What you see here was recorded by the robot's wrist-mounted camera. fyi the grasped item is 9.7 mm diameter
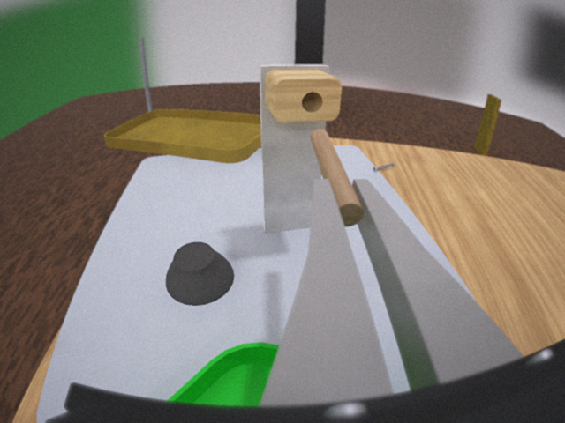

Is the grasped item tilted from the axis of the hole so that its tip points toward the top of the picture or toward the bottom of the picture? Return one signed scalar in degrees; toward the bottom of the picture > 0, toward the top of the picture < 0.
-0.2
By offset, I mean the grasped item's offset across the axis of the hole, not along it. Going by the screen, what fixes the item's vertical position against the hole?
Bring it higher
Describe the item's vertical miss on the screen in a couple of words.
Too far down
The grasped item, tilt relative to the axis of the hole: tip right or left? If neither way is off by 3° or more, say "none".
Right
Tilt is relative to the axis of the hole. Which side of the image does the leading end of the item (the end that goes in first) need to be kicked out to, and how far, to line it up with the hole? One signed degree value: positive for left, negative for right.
9.7°
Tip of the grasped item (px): (319, 137)
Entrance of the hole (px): (312, 102)
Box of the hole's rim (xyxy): [301, 91, 322, 112]
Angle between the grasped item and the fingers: 0.0°
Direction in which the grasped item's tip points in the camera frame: [-0.05, -0.58, 0.81]
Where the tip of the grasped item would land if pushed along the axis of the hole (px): (310, 127)
